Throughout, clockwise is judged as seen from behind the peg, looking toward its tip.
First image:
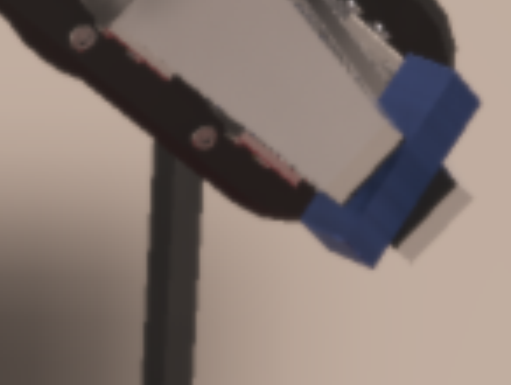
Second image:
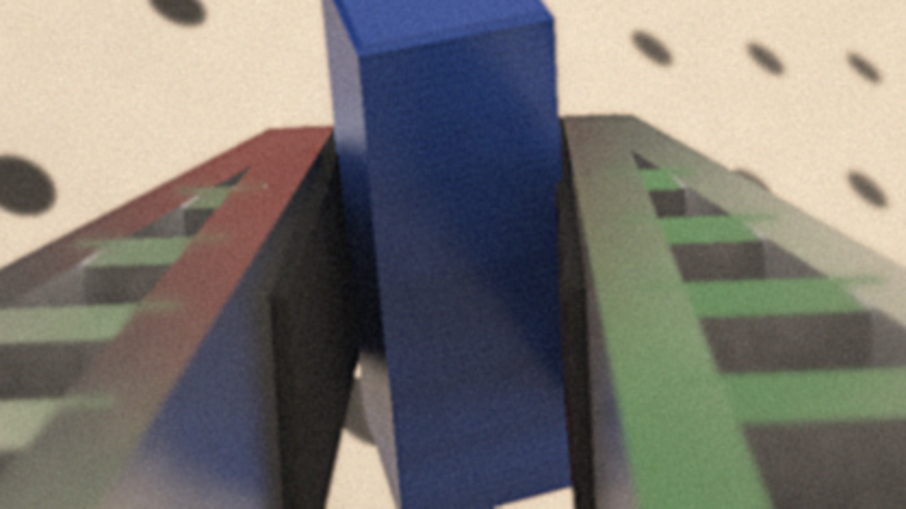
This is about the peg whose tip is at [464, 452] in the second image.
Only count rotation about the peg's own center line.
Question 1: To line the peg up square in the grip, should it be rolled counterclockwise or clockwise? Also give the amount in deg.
17° clockwise
